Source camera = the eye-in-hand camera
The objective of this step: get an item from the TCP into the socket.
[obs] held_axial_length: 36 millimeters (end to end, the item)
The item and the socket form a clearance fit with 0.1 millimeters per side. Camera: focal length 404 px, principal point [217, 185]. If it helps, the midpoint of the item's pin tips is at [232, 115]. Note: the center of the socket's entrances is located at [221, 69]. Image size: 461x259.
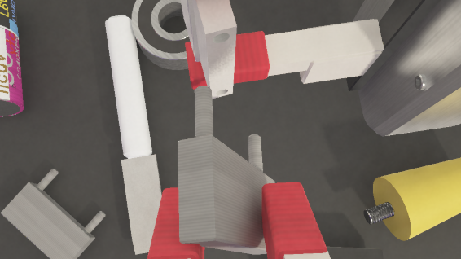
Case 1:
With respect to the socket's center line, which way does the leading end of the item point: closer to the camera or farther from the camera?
farther

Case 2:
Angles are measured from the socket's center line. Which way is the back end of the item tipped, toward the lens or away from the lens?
Toward the lens

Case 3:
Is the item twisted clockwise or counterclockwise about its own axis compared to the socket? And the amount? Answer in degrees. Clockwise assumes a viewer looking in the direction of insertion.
23° counterclockwise

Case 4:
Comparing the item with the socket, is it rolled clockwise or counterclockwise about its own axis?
counterclockwise

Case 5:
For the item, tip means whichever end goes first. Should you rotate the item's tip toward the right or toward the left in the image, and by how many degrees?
Toward the left, 12°

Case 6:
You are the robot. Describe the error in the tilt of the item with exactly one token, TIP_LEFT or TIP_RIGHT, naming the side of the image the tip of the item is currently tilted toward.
TIP_RIGHT

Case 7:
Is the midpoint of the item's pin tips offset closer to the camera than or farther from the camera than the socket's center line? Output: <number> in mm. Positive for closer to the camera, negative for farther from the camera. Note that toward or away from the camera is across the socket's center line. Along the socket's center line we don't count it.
3.3

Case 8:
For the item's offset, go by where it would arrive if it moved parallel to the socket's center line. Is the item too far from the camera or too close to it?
Too close to the camera, by 3.3 mm.

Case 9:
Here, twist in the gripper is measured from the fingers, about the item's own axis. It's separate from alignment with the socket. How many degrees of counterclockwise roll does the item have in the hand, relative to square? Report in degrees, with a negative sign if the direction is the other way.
23

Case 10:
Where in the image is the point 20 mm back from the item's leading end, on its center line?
[235, 187]

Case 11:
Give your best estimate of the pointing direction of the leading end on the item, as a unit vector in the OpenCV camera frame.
[-0.04, -0.97, 0.24]

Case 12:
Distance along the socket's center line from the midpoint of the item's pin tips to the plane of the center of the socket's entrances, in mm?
14.8 mm

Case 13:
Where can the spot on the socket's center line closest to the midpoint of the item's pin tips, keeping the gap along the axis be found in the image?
[235, 118]

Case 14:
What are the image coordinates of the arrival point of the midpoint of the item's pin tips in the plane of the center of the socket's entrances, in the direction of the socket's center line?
[217, 65]
